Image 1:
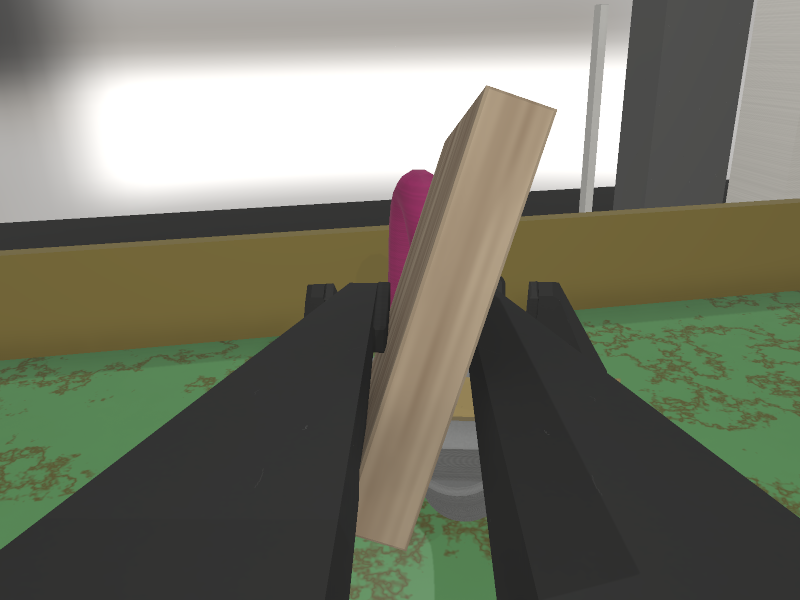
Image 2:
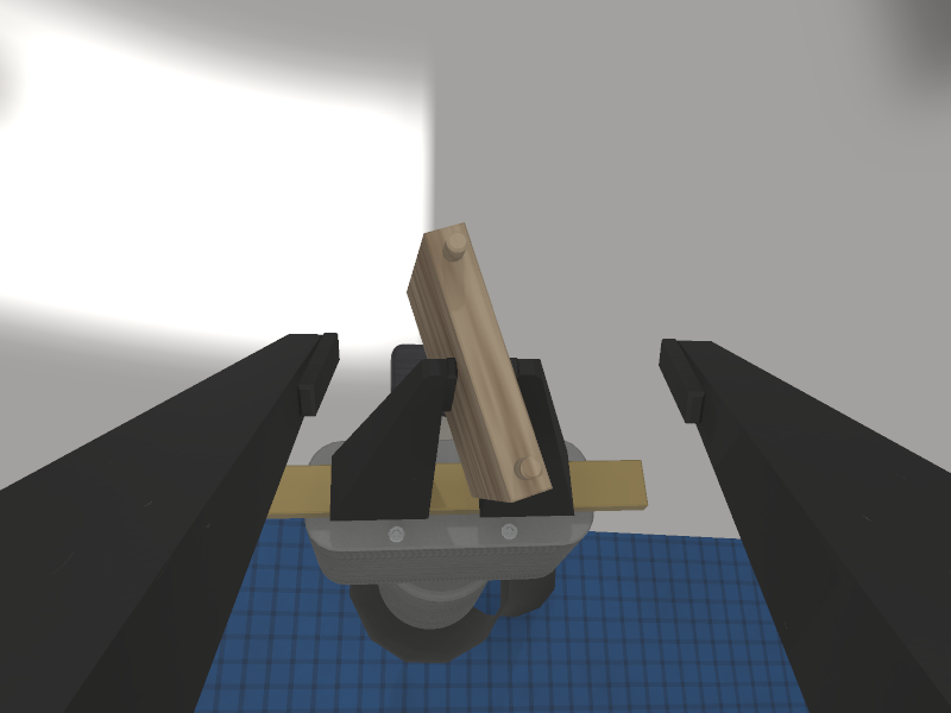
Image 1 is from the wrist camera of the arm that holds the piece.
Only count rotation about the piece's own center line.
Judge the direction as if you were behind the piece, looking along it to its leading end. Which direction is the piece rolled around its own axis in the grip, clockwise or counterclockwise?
Clockwise
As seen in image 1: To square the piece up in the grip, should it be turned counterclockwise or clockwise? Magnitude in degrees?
Counterclockwise, 17.1°
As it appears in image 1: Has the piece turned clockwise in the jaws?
Yes
